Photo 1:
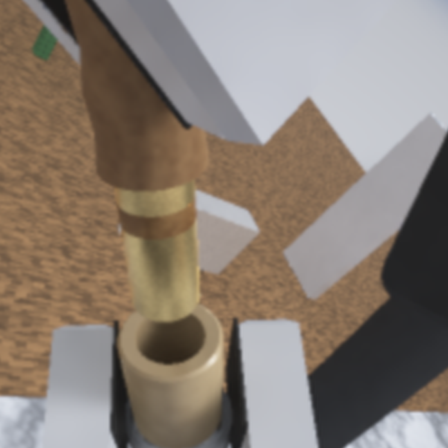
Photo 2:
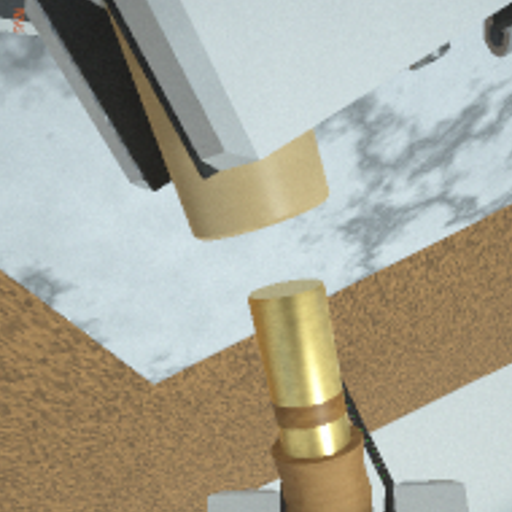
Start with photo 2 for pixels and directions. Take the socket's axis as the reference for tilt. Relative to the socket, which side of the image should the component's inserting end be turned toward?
Left
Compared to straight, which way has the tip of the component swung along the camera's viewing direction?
Away from the camera
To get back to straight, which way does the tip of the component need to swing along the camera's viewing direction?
Toward the camera
